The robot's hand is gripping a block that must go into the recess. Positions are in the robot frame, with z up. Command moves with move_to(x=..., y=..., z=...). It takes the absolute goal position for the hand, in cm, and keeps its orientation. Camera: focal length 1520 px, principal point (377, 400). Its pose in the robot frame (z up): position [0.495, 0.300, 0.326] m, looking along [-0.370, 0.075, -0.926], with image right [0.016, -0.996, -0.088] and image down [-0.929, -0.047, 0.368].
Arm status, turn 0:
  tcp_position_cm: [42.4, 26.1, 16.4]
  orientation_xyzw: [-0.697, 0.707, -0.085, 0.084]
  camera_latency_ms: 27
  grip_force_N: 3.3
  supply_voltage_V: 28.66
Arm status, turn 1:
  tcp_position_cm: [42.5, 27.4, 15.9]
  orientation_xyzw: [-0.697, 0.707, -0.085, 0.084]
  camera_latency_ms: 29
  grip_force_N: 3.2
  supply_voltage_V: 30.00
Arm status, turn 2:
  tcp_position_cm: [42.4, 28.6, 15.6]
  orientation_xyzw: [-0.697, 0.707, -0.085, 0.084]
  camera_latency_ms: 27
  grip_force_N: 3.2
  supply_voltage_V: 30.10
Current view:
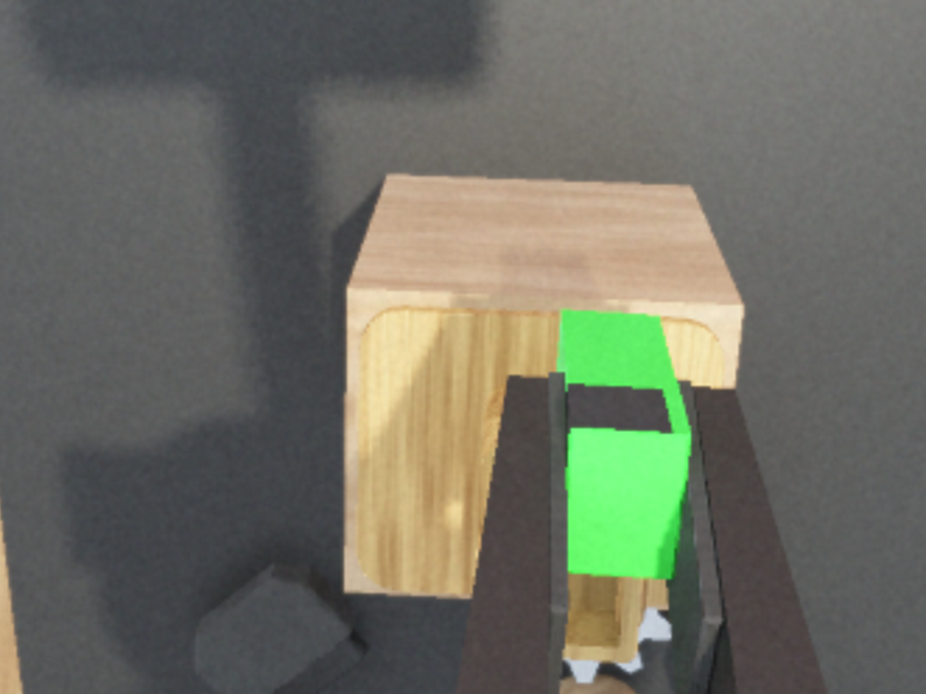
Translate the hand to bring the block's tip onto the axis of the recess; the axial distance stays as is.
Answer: move_to(x=39.3, y=28.9, z=15.6)
